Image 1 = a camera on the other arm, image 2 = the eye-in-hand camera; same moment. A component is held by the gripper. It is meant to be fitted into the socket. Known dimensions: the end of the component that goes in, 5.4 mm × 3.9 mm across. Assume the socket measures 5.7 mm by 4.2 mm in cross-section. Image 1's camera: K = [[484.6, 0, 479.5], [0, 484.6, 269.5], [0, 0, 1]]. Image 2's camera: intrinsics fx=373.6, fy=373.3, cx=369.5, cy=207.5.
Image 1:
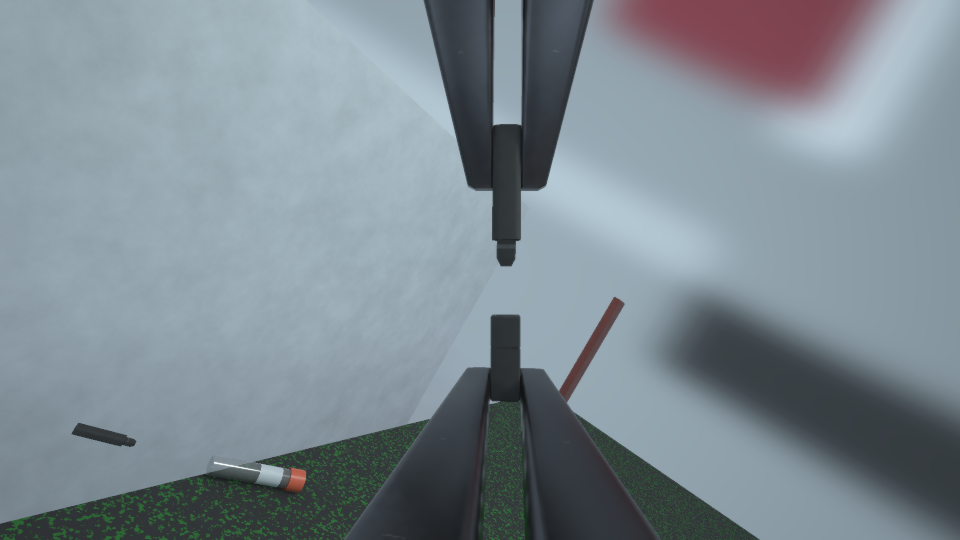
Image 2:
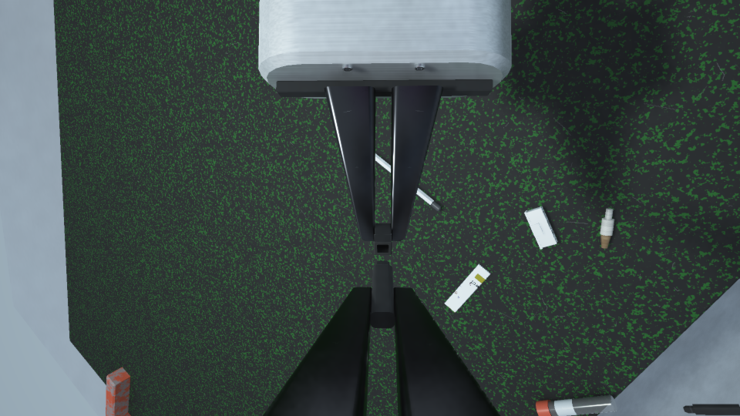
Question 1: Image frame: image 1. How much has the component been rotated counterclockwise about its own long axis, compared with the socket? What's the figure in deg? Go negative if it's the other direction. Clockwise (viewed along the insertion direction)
0
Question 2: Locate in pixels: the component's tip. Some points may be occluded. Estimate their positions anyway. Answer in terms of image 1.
(506, 266)
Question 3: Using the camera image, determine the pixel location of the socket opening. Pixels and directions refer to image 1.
(505, 315)
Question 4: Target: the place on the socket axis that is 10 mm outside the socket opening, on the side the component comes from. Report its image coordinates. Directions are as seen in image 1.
(505, 280)
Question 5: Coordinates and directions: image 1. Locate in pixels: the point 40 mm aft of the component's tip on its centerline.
(507, 128)
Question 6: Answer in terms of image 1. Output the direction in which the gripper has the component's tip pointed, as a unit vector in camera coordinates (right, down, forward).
[-0.01, 1.00, -0.03]
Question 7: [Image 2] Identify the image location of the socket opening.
(382, 248)
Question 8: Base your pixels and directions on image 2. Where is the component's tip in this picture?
(382, 262)
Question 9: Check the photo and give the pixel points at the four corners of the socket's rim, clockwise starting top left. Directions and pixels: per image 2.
(376, 244), (388, 244), (388, 252), (376, 252)
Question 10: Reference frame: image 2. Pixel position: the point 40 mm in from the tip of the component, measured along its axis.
(382, 319)
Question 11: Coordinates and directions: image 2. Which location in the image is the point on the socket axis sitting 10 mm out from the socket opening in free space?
(382, 258)
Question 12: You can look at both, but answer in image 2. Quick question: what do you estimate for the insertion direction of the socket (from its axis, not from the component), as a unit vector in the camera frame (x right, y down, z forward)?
[0.03, -0.34, 0.94]
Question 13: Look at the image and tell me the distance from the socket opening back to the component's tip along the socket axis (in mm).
14.0 mm
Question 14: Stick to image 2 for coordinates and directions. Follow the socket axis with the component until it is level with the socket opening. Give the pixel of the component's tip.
(382, 248)
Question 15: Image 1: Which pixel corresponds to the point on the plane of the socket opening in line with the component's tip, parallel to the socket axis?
(505, 315)
